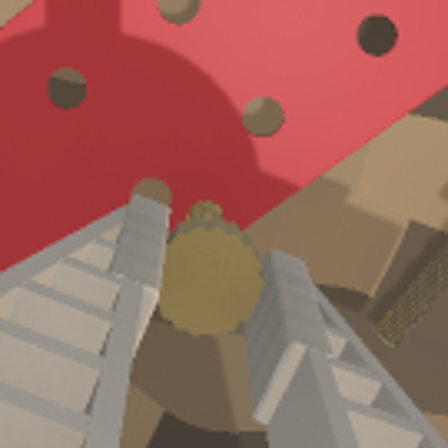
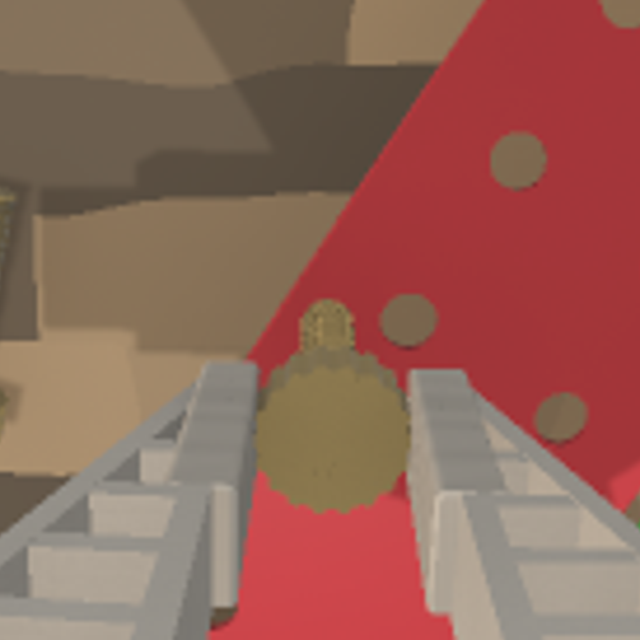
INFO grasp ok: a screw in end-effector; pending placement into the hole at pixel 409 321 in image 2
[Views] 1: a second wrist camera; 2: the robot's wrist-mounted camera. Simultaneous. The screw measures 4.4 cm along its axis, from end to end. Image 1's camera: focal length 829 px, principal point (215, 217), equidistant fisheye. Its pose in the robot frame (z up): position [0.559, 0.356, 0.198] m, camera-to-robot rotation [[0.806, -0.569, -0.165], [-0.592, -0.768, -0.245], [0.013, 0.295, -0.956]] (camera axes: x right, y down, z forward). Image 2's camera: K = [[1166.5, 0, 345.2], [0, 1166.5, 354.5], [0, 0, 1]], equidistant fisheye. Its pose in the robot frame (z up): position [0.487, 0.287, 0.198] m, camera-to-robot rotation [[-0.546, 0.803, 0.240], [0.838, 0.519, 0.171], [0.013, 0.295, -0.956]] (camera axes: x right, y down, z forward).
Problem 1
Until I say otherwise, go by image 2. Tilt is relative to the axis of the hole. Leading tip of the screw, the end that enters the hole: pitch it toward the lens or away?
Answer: Away
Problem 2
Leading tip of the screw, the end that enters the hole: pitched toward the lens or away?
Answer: Toward the lens
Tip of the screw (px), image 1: (205, 217)
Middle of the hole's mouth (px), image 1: (151, 198)
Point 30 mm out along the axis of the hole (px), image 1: (140, 243)
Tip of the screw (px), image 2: (327, 323)
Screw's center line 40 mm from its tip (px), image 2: (332, 428)
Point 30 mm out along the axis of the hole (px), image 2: (424, 383)
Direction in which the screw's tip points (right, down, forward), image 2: [-0.03, -0.34, 0.94]
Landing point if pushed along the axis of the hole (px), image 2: (327, 322)
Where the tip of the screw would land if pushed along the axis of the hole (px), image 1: (205, 217)
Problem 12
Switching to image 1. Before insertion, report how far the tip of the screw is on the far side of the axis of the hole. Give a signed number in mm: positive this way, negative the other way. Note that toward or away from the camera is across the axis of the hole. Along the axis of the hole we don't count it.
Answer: 3
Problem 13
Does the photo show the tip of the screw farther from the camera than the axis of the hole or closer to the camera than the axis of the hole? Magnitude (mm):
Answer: Farther, 3 mm
